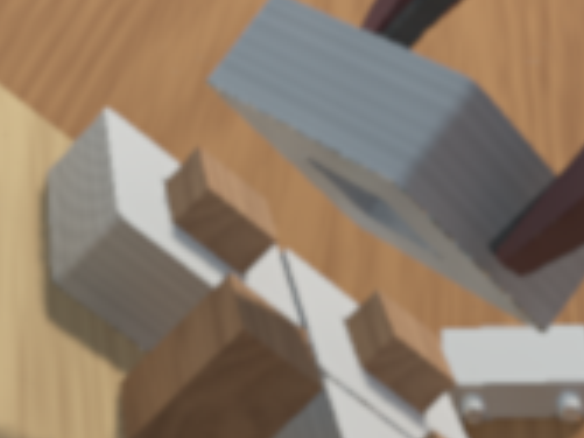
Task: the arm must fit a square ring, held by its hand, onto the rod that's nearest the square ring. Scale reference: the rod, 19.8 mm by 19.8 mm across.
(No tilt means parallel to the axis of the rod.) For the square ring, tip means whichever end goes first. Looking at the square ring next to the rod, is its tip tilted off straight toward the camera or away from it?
Its tip is tilted off toward the camera.
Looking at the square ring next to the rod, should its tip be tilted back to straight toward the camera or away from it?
Its tip should be tilted back away from the camera.
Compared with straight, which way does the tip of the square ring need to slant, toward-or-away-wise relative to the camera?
Away from the camera
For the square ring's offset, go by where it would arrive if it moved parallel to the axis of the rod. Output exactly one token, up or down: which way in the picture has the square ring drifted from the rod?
up
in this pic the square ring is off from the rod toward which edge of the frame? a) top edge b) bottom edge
a
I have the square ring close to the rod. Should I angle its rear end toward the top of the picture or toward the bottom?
Bottom
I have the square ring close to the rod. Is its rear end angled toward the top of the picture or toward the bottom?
Top
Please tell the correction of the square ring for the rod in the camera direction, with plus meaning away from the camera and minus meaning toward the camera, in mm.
+8.0 mm
